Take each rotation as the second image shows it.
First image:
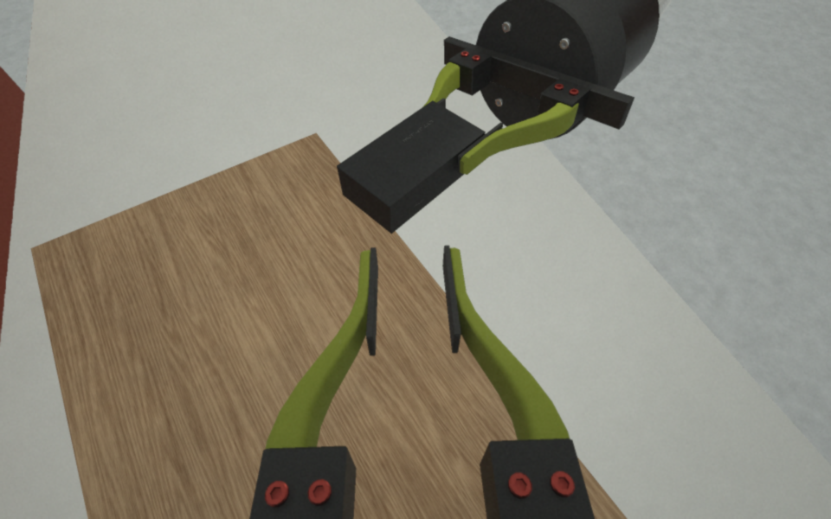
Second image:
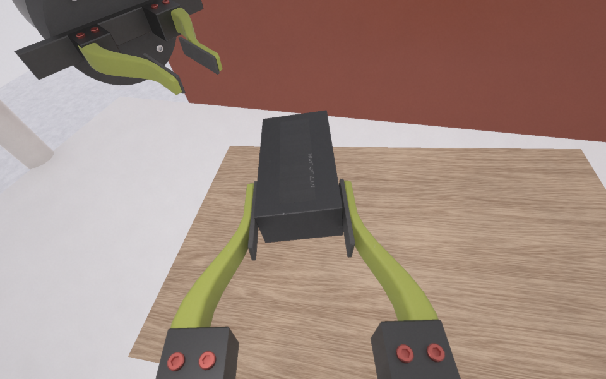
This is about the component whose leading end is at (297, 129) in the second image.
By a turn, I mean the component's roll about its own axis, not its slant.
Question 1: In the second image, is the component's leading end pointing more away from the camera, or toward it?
Away

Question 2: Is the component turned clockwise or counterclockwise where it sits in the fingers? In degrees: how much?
Counterclockwise, 7°
